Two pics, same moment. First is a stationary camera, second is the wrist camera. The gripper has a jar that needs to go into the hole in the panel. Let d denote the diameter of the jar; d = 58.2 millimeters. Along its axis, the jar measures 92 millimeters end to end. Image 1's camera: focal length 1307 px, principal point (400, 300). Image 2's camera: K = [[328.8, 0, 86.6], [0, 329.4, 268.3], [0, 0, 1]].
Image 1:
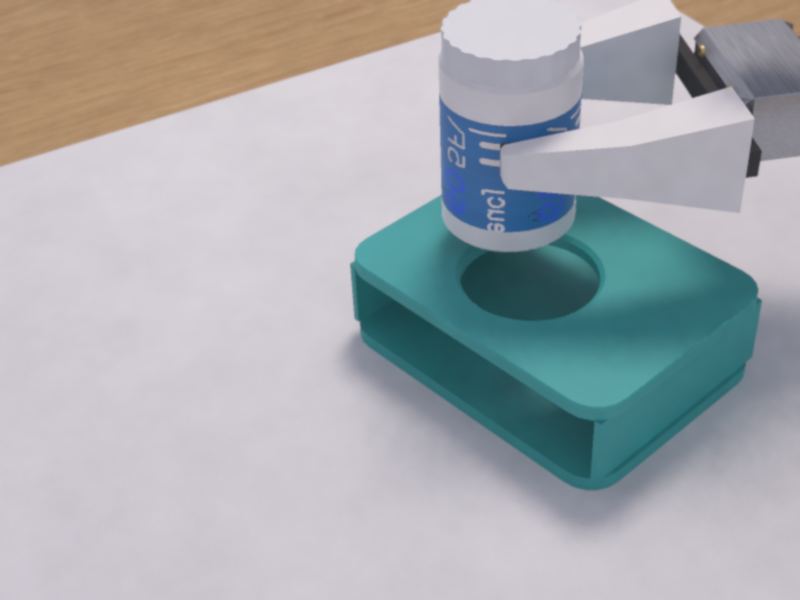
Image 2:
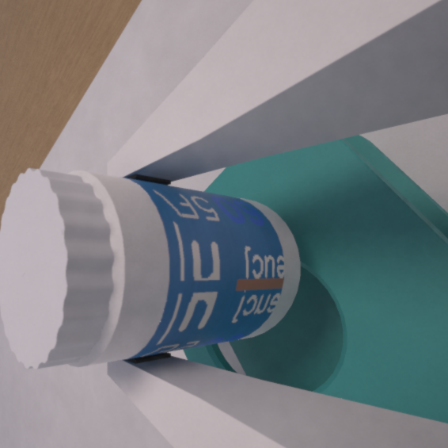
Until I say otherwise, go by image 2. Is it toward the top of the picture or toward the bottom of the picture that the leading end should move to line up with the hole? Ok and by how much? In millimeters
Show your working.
Leading end at (230, 268), hole at (259, 325)
Gap along the axis ≈ 14.0 mm
Pushed straight in, it lands at (250, 268)
Its miss has a component of 57.2 px toward the top of the picture
Scale that way ≈ 2.29 px/mm
Offset = 57.2 / 2.29 = 25.0 mm
=> Down, 25.0 mm

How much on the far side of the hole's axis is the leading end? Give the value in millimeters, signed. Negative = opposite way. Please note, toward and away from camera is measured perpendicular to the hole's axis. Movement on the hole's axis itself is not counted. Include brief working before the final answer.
Image 2: leading end at (230, 268), hole at (259, 325)
Image 1: leading end at (508, 214), hole at (529, 272)
Let g be the gap along the axis, d the offset away from image 2's camera, and s the offset downward in image 2
s ≈ -25.0 mm
In image 2 it looks 5.3 mm out along the axis: 0.54 g + 0.83 d + 0.12 s = 5.3
In image 1 it looks 25.1 mm out along the axis: 0.79 g - 0.24 d - 0.57 s = 25.1
Solving: g = 14.0 mm, d = 0.9 mm
=> 0.9
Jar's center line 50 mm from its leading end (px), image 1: (509, 116)
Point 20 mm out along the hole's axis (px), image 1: (531, 235)
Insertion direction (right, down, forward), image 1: [0.04, 0.77, 0.63]
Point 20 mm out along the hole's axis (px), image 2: (229, 329)
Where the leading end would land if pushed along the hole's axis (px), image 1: (507, 240)
